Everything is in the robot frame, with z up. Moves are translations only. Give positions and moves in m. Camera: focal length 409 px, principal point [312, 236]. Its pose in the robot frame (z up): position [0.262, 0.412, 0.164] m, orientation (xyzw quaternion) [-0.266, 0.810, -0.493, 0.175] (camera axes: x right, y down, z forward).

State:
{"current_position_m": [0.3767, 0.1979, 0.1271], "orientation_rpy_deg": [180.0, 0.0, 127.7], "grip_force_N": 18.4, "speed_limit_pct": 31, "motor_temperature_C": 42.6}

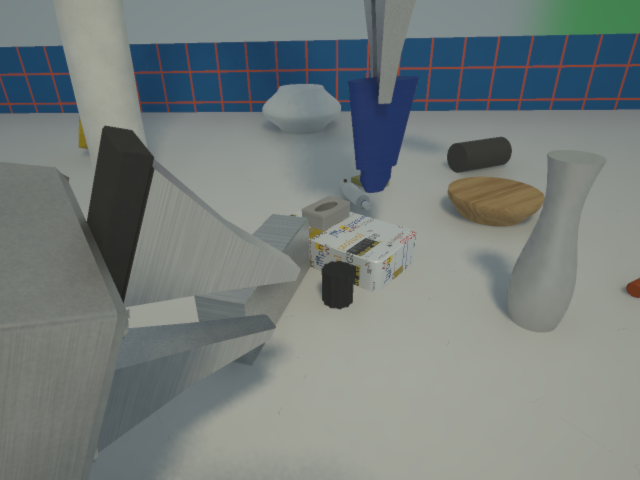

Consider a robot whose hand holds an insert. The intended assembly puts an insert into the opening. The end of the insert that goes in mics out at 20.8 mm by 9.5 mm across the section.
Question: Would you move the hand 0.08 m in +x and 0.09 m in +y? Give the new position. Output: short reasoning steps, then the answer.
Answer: Now at [0.3767, 0.1979, 0.1271]
Move by [0.0800, 0.0900, 0.0000]
x: 0.3767 + 0.0800 = 0.4567
y: 0.1979 + 0.0900 = 0.2879
z: 0.1271 + 0.0000 = 0.1271
Answer: [0.4567, 0.2879, 0.1271]

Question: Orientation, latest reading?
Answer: [180.0, 0.0, 127.7]
